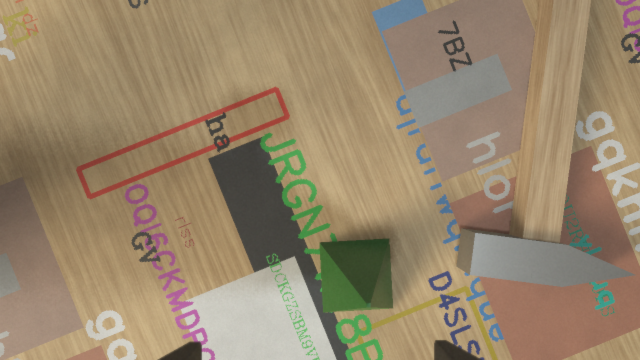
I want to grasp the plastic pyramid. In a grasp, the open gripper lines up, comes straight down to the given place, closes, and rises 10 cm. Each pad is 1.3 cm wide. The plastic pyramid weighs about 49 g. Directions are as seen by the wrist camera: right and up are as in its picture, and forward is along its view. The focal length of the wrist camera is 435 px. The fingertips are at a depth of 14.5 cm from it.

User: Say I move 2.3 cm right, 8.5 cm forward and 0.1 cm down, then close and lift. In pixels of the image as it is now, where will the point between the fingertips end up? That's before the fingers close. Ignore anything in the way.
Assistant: (362, 295)

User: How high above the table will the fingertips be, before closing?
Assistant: 6.3 cm

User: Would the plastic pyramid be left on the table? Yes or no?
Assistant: No

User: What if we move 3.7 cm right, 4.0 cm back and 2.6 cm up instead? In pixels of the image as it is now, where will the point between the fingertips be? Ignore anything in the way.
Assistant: (473, 320)

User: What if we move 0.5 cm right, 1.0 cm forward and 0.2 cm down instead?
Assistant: (332, 352)

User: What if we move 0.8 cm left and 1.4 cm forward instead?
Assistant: (297, 343)
